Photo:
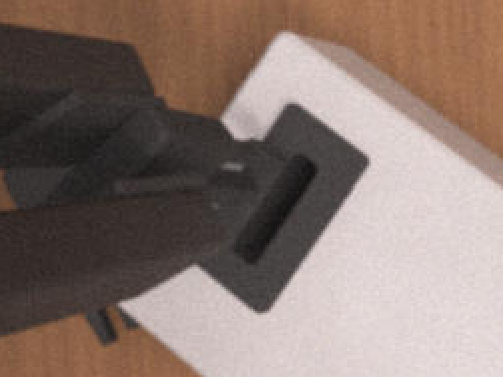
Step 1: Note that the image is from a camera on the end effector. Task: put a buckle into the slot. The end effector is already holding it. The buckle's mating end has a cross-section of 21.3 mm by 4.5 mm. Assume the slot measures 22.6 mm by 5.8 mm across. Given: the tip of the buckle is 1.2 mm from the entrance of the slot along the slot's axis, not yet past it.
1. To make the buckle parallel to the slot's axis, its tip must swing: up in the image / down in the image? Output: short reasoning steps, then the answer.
Tip at (245, 188)
30 mm back along its center line: (157, 180)
If it were straight, that would be at (170, 197)
The difference has a component of 18.8 px up in the image
At about 6.33 px/mm, that's 18.8 / 6.33 = 3.0 mm
Its rear end leans asin(3.0 / 30) = 6° that way, so its tip points down in the image
Answer: up
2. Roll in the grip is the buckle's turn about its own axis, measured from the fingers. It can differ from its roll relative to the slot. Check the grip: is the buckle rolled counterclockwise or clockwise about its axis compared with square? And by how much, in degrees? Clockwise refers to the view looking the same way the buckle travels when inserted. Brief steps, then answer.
Across its tip, its midline runs from (209, 222) to (282, 154)
Square in the fingers, that would run from (203, 213) to (287, 163)
So it's rolled about 12° counterclockwise
Answer: 12 degrees counterclockwise
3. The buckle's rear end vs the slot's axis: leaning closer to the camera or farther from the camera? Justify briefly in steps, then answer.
If it were straight, the buckle would be seen about 23° from end-on
It's seen about 28° from end-on
Its rear end leans 28 - 23 = 5° farther from the camera, so its tip points closer to the camera
Answer: farther
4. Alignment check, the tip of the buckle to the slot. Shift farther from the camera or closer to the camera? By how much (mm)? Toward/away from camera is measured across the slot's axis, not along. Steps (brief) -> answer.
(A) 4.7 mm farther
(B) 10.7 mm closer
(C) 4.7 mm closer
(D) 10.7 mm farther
Tip at (245, 188), slot at (274, 209)
Gap along the axis ≈ 1.2 mm
Pushed straight in, it lands at (247, 188)
Its miss has a component of 23.8 px farther from the camera
Scale that way ≈ 5.06 px/mm
Offset = 23.8 / 5.06 = 4.7 mm
Answer: C
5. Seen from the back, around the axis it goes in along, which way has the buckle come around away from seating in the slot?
Clockwise
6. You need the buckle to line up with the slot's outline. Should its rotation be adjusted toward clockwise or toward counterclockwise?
It should be adjusted toward counterclockwise.
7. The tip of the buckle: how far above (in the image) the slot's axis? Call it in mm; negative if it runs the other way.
4.4
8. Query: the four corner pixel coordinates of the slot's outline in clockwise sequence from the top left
(296, 150), (320, 168), (253, 267), (229, 248)
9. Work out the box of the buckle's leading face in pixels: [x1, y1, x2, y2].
[202, 145, 289, 231]
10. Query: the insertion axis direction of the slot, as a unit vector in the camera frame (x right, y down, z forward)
[0.26, 0.00, 0.96]
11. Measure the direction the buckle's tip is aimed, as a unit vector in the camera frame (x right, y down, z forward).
[0.34, 0.09, 0.94]
